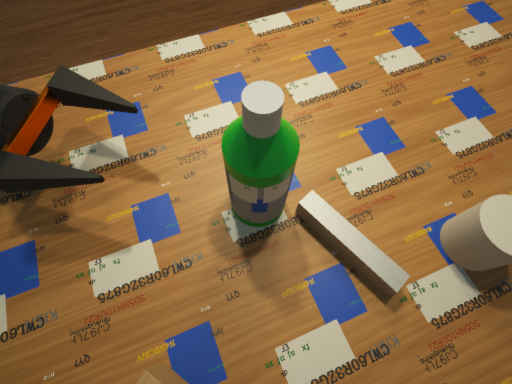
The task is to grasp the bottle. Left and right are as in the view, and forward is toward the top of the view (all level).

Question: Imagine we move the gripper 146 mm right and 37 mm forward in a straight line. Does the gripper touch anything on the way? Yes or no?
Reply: Yes
